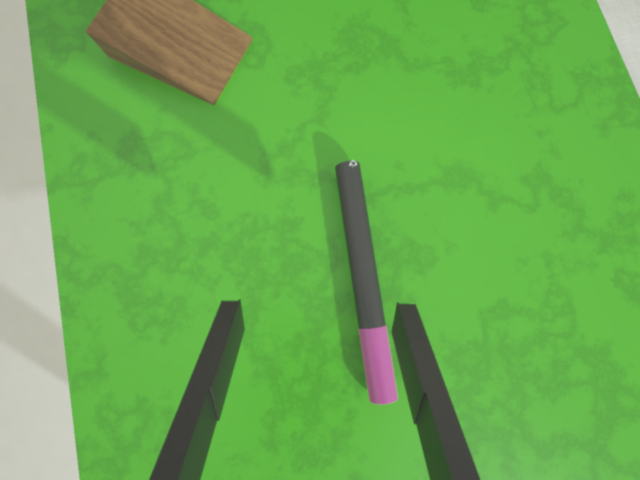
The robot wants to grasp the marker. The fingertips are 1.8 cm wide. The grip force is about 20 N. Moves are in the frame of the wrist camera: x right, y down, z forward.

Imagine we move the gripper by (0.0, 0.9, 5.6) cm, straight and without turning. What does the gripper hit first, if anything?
The marker
